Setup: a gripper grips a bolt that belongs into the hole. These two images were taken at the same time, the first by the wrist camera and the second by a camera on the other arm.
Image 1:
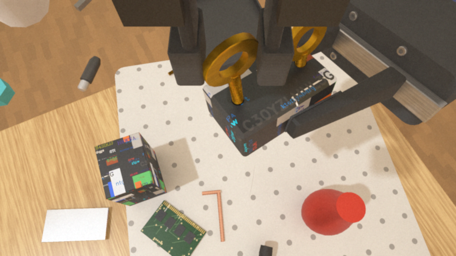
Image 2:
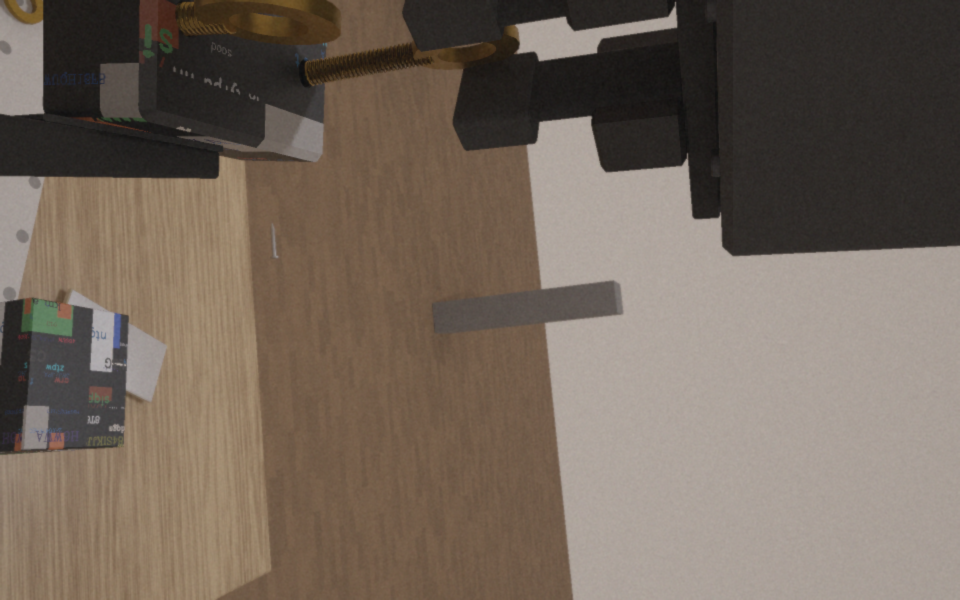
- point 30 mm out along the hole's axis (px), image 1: (232, 50)
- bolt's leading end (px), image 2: (309, 73)
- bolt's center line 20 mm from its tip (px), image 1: (234, 79)
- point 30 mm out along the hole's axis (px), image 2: (445, 71)
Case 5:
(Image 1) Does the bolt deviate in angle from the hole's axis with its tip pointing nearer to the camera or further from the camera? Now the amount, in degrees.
13.2° further
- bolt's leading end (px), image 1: (237, 99)
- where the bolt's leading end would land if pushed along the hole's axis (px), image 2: (306, 73)
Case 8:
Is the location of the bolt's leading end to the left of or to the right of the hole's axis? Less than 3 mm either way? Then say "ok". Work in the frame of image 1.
ok
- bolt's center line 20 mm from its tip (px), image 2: (403, 56)
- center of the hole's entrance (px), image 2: (306, 73)
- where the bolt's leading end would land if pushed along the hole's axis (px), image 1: (237, 100)
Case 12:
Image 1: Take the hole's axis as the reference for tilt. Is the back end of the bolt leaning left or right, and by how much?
Left, 1.7°
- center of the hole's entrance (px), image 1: (237, 100)
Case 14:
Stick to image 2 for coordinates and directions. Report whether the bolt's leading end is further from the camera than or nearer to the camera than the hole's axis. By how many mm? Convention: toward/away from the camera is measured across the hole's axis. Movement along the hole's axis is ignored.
0 mm
